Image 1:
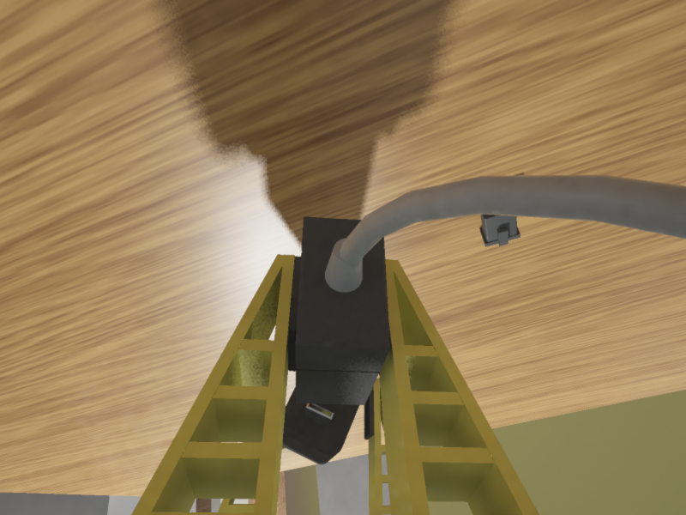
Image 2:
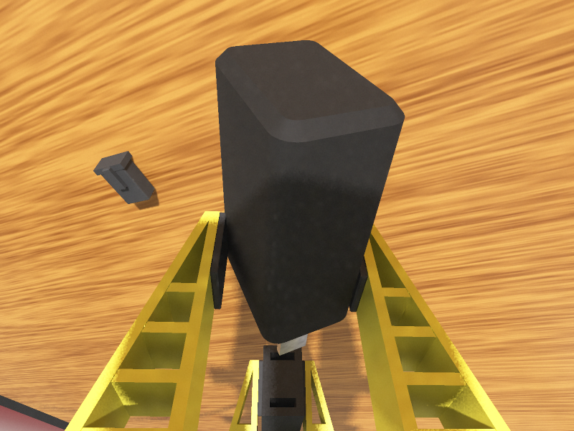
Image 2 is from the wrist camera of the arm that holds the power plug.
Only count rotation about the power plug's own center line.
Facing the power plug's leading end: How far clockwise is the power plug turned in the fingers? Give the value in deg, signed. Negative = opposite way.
23
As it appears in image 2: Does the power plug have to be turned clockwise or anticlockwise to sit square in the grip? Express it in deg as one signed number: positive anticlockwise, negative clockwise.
-23
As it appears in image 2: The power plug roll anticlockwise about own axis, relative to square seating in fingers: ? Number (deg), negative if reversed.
23
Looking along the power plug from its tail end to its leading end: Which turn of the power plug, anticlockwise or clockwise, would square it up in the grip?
Clockwise
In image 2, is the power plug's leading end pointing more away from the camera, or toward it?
Away
